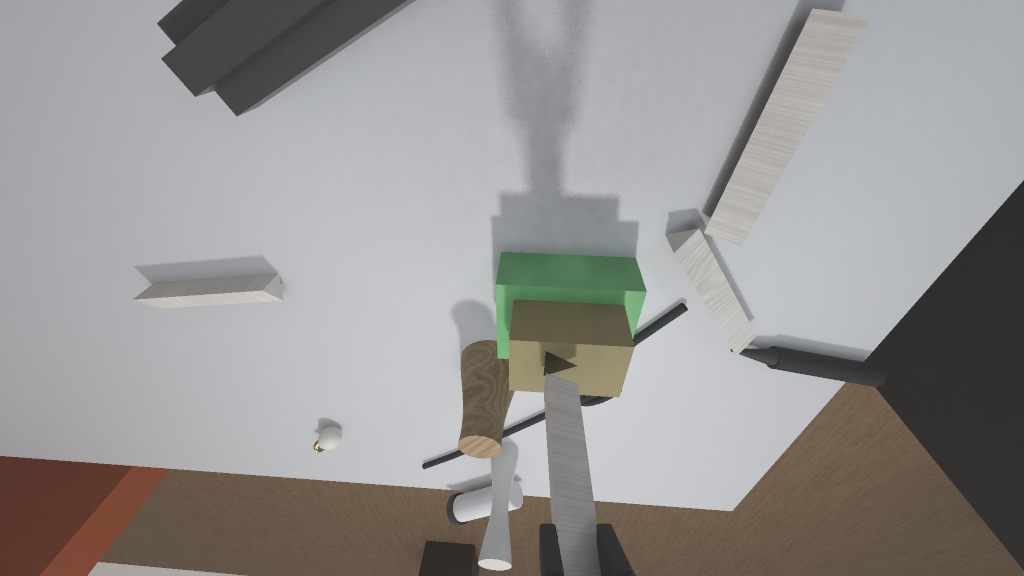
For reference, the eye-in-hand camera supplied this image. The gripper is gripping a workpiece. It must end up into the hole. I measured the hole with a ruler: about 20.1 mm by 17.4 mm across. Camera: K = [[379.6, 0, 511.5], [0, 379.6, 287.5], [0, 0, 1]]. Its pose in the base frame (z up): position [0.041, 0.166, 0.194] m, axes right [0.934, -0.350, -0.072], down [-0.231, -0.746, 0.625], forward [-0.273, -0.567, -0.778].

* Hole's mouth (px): (555, 364)
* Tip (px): (555, 383)
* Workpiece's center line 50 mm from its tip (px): (565, 493)
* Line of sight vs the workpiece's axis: 60 deg
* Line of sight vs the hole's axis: 50 deg
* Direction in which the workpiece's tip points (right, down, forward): [0.00, -0.72, 0.70]
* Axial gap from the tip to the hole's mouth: 11 mm
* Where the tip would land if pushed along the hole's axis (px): (555, 365)
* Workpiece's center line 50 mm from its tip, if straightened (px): (558, 486)
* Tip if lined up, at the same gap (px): (556, 382)
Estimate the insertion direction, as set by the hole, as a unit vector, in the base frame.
[0.00, 0.00, -1.00]
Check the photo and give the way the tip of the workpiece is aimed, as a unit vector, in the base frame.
[-0.02, 0.14, -0.99]
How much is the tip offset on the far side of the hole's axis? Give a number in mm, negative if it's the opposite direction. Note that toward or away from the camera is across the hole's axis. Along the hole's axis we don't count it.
+1
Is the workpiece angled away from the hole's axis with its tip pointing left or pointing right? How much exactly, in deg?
Left, 3 deg
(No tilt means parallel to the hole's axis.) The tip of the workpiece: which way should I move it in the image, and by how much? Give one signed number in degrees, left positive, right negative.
-3°
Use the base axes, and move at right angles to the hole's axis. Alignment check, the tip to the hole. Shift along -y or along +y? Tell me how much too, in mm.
+y, 1 mm
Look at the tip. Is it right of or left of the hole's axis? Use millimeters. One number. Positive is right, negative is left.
0
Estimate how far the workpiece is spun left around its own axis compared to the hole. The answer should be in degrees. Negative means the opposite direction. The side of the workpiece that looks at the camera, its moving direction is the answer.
0
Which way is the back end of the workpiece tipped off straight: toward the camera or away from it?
The back end is tipped away from the camera.
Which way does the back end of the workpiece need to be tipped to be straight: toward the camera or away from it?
The back end needs to be tipped toward the camera.
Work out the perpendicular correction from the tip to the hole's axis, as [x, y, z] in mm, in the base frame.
[0.4, 1.0, 0.0]
